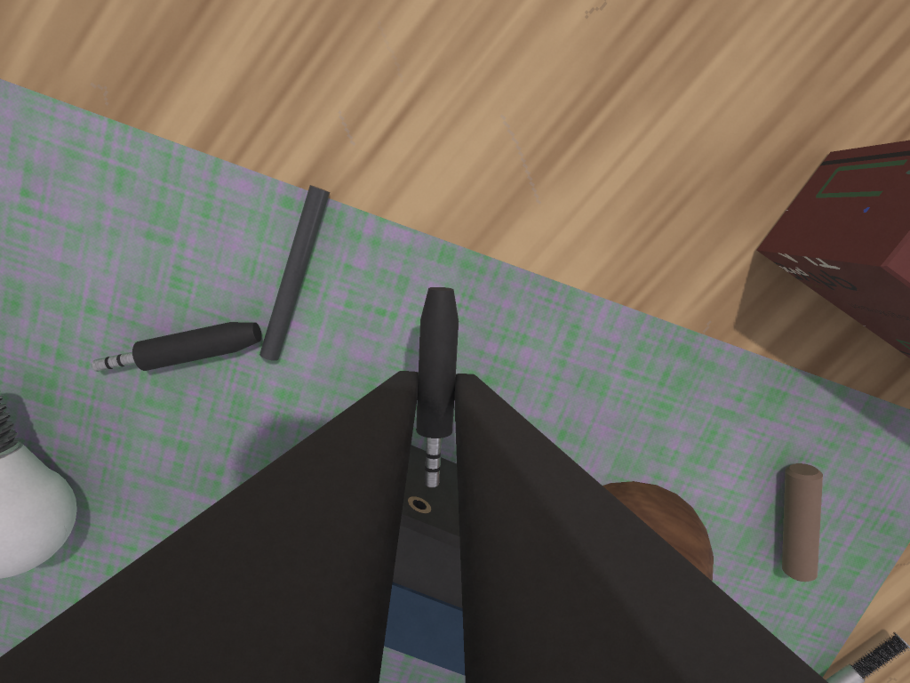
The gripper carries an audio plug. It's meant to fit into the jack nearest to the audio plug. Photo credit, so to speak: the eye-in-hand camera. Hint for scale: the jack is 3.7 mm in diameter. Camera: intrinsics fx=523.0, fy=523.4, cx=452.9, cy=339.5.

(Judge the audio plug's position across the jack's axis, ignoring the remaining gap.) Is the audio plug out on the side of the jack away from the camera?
No
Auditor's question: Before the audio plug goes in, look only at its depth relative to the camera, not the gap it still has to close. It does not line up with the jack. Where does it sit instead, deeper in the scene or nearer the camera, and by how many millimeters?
Nearer the camera, 1 mm
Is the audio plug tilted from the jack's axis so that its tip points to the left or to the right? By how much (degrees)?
right, 21.4°
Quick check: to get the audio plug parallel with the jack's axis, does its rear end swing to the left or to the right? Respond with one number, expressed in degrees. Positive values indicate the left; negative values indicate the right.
-21.4
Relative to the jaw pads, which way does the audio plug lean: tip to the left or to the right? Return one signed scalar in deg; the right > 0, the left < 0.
0.0
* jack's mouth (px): (419, 504)
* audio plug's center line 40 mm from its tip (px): (439, 321)
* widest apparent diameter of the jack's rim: 15 px
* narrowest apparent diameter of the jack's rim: 8 px
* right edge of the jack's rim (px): (426, 508)
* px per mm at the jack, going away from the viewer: 2.1
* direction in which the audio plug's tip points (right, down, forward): [-0.05, 0.97, 0.23]
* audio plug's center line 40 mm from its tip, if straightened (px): (505, 337)
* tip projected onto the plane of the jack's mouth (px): (420, 507)
